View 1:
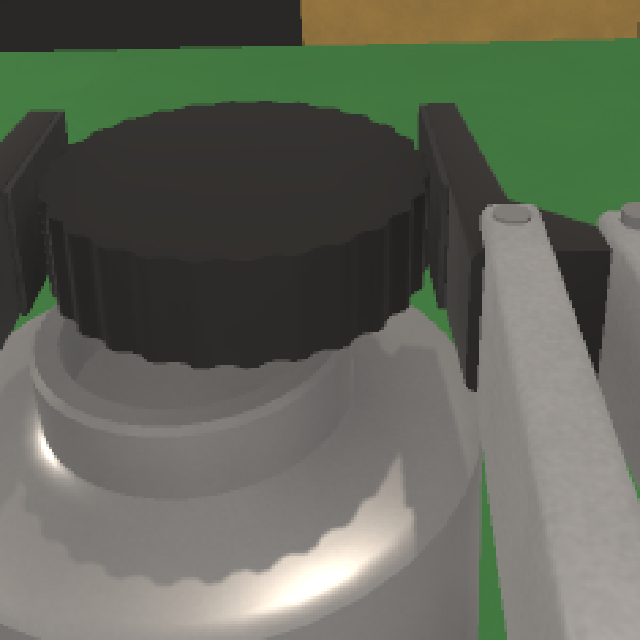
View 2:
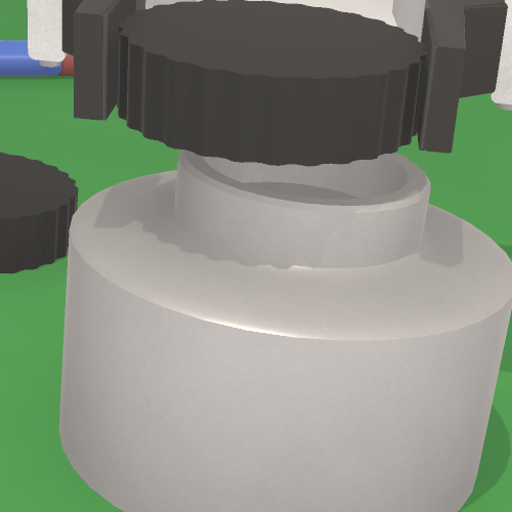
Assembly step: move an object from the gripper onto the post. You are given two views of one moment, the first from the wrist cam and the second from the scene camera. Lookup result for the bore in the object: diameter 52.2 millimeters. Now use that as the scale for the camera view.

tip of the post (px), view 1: [191, 321]
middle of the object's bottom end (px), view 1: [240, 257]
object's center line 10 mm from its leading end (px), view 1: [238, 200]
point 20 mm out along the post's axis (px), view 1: [177, 209]
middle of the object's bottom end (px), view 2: [268, 114]
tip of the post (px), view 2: [305, 162]
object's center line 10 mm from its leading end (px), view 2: [271, 64]
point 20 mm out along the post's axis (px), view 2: [318, 63]
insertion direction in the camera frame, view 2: [-0.12, 0.91, 0.40]
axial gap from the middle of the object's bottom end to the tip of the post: 9.4 mm
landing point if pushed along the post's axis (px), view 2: [262, 161]
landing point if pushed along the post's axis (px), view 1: [246, 308]

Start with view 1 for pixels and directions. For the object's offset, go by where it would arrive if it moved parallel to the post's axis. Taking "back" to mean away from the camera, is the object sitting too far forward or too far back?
too far back

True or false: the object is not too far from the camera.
False

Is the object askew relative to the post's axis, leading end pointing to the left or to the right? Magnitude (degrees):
left, 2.6°

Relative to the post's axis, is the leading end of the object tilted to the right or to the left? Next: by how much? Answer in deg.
left, 2.6°

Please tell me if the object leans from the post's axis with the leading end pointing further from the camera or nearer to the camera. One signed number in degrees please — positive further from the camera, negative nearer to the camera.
-1.5

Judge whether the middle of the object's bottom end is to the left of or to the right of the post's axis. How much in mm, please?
right, 8.8 mm
